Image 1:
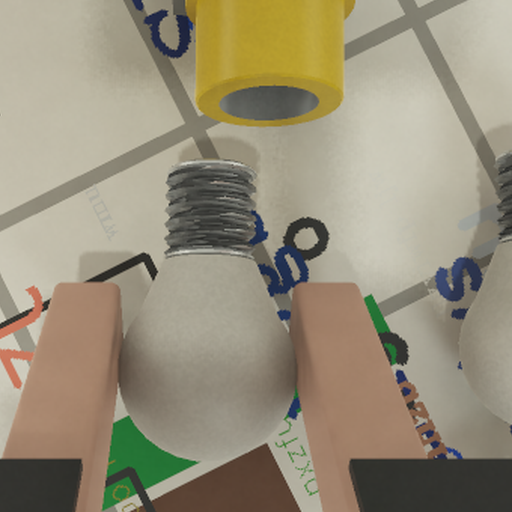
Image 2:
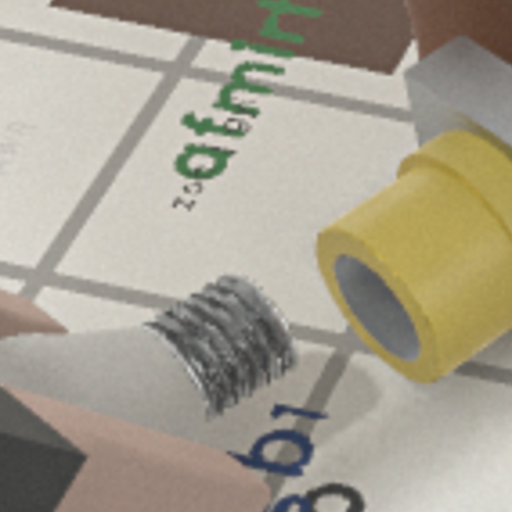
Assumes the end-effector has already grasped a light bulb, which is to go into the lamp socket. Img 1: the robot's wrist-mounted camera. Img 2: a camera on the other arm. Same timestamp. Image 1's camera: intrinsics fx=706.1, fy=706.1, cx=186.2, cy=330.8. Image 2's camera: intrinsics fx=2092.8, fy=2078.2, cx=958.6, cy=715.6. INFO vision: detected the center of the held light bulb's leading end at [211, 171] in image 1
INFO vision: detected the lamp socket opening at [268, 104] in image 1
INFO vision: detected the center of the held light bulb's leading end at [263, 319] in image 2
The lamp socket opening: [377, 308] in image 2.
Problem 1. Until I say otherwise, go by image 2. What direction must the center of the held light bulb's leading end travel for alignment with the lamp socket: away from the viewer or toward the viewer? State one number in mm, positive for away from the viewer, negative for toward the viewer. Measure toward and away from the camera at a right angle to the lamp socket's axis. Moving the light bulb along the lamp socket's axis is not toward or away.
-7
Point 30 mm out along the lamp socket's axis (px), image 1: [267, 266]
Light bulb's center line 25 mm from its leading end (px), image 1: [208, 306]
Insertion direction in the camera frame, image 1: [0.01, -1.00, 0.03]
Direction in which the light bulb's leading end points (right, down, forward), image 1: [0.02, -1.00, 0.08]
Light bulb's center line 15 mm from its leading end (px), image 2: [179, 371]
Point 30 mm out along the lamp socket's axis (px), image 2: [214, 420]
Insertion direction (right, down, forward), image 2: [0.64, -0.62, 0.45]
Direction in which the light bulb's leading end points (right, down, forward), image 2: [0.65, -0.59, 0.48]
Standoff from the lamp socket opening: 13 mm
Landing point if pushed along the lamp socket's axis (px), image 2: [330, 275]
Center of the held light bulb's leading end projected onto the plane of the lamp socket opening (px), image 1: [212, 104]
